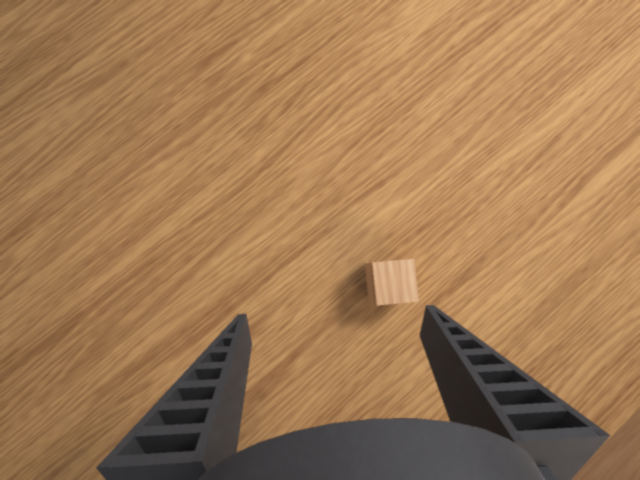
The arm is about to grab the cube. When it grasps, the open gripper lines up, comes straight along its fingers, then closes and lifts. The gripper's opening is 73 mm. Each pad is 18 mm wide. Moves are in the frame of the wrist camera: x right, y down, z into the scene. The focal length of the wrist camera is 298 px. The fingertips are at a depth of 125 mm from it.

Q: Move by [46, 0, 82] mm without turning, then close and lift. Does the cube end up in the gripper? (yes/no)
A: yes

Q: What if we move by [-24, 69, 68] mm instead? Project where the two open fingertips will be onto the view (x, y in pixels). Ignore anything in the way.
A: [237, 405] and [350, 398]

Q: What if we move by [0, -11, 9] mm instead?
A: [254, 297] and [415, 290]

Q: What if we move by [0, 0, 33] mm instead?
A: [263, 310] and [400, 304]

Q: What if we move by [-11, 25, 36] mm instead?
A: [244, 355] and [379, 348]

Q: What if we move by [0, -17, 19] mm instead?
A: [258, 282] and [409, 275]

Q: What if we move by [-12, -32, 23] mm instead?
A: [236, 250] and [383, 245]

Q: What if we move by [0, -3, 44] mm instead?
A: [268, 300] and [395, 294]

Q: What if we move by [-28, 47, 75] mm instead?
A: [233, 365] and [342, 359]
